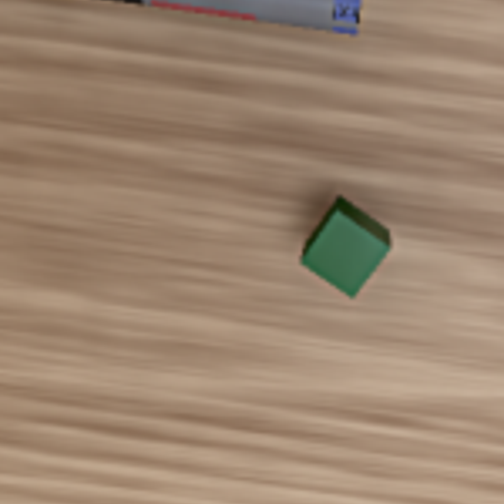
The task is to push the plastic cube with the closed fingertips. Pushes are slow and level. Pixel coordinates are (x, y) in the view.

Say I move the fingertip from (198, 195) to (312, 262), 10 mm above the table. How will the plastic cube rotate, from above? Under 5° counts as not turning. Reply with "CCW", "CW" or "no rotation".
CCW
